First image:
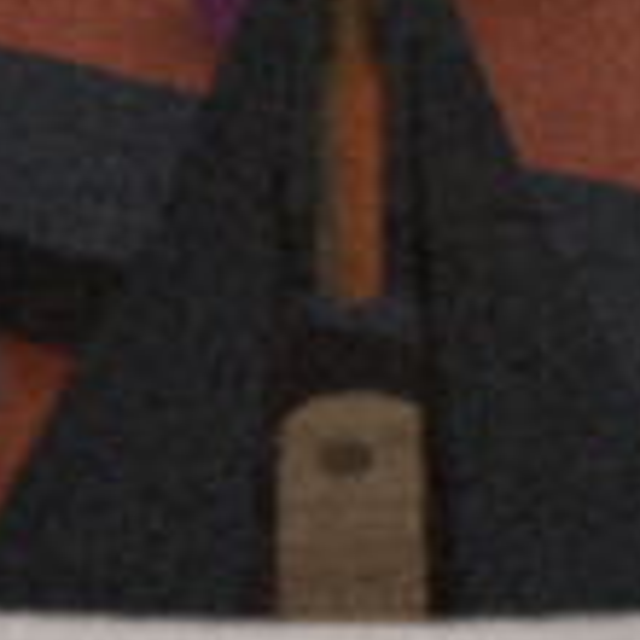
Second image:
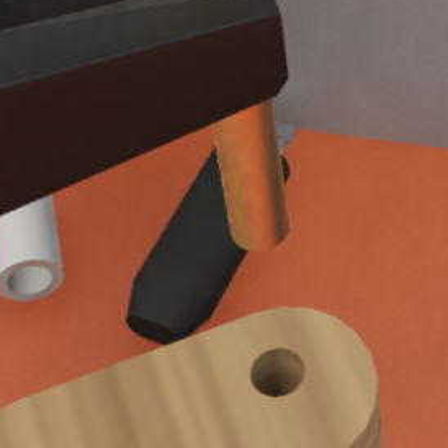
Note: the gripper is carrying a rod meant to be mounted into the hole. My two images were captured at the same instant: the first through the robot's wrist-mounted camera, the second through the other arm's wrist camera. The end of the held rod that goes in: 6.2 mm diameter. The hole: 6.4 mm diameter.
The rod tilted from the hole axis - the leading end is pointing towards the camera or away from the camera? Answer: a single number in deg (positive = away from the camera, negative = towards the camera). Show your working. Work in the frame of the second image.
If it were straight, the rod would be seen about 37° from end-on
It's seen about 39° from end-on
Its top leans 39 - 37 = 2° away from the camera, so its leading end points towards the camera
Answer: -2
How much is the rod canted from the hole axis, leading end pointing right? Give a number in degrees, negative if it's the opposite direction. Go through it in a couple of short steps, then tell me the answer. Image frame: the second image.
Leading end at (260, 227)
10 mm back along its center line: (250, 165)
If it were straight, that would be at (251, 167)
The difference has a component of 0.3 px left
At about 10.08 px/mm, that's 0.3 / 10.08 = 0.0 mm
Its top leans asin(0.0 / 10) = 0° that way
Answer: 0
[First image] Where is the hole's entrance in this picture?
(344, 458)
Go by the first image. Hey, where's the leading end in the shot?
(350, 283)
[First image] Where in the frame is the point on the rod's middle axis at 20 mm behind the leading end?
(349, 136)
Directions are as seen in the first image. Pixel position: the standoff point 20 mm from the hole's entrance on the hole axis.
(351, 337)
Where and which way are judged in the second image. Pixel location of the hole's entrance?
(277, 372)
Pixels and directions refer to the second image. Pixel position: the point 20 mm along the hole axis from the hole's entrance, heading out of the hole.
(262, 273)
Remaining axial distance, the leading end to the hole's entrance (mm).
27.5 mm
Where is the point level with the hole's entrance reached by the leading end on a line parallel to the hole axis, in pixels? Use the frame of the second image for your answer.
(281, 368)
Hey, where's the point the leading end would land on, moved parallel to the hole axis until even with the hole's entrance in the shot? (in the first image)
(341, 454)
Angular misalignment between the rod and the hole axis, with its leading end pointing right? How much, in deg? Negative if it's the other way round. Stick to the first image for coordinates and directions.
2
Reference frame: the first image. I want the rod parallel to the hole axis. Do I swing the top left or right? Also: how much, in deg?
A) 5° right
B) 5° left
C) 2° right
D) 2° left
C
